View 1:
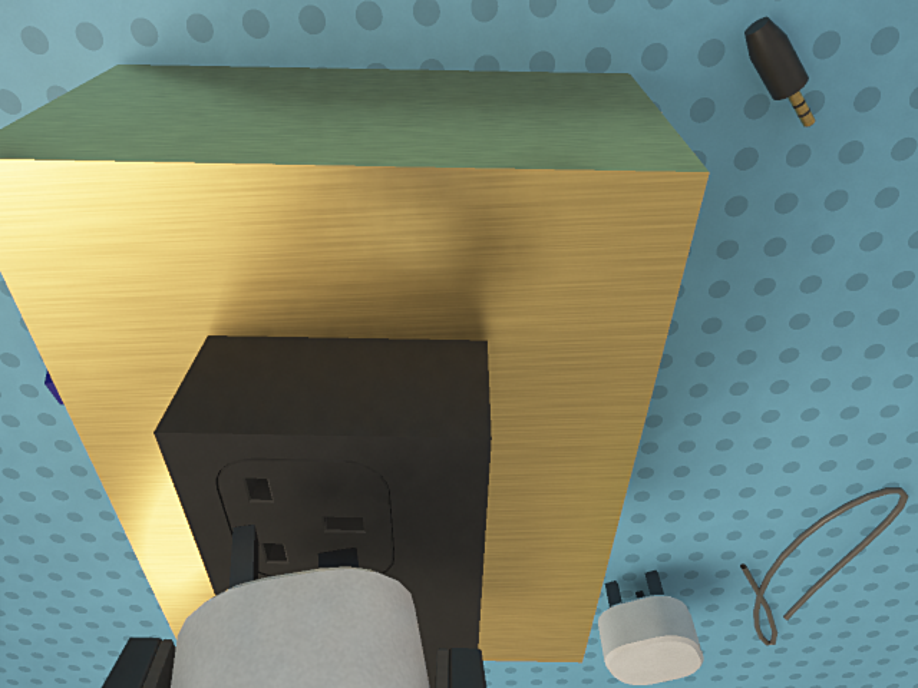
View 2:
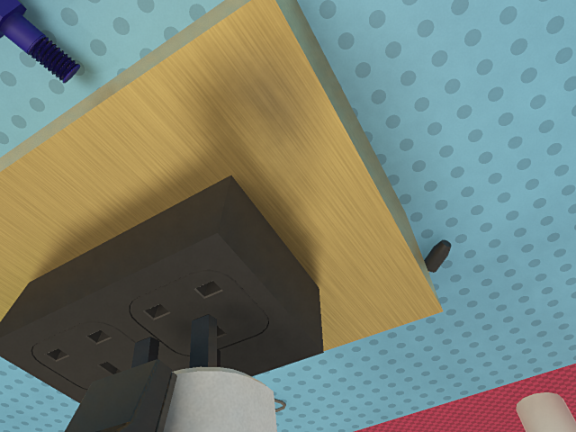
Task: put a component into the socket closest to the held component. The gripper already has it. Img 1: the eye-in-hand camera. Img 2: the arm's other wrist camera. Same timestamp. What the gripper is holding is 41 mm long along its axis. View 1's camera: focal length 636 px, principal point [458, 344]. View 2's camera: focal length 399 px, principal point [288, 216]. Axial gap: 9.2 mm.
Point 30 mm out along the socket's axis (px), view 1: [277, 659]
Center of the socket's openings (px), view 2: [199, 317]
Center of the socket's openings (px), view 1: [310, 524]
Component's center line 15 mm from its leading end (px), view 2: [192, 387]
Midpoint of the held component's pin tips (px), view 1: [301, 560]
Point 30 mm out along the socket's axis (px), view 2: [179, 402]
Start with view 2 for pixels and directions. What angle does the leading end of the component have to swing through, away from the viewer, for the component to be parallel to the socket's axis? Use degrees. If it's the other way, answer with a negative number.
9
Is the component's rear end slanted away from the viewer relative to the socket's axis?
Yes
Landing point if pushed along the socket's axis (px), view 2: [199, 317]
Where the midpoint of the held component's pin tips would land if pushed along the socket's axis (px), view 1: [310, 524]
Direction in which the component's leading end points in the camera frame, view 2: [-0.11, -0.74, 0.66]
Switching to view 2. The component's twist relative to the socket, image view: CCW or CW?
CW
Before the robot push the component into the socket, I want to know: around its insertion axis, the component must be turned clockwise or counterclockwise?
Counterclockwise
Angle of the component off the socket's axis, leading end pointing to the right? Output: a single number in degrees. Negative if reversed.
-10
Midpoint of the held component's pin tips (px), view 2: [194, 340]
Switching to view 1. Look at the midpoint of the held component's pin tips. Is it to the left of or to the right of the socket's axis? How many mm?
0 mm
